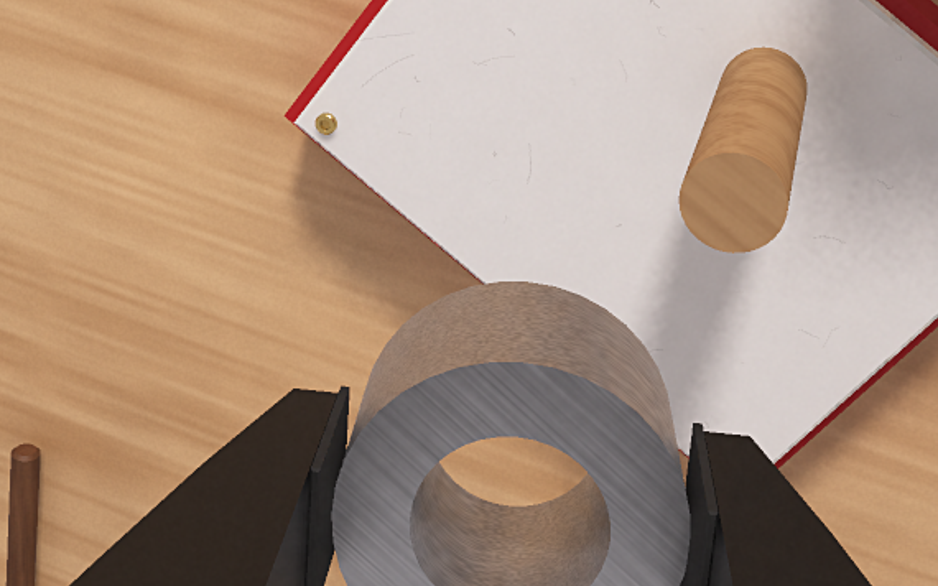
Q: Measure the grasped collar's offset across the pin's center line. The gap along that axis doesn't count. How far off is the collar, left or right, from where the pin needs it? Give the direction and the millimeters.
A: 14.5 mm left

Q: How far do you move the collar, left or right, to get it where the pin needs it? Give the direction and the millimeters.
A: 14.5 mm right

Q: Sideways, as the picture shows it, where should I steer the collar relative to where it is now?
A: Further right

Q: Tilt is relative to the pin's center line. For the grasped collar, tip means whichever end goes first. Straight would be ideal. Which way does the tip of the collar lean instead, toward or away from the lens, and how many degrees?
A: Away from the lens, 8°

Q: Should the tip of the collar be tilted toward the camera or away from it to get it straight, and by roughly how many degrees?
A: Toward the camera, 8°

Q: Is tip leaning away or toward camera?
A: away

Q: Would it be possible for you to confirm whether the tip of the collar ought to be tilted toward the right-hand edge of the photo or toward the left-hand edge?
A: It ought to be tilted toward the right-hand edge.

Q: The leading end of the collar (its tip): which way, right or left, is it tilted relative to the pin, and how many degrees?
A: Left, 10°

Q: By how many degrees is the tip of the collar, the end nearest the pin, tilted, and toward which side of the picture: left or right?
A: 10° to the left

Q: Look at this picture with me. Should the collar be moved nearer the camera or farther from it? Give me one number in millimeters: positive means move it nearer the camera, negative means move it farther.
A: -4.4 mm
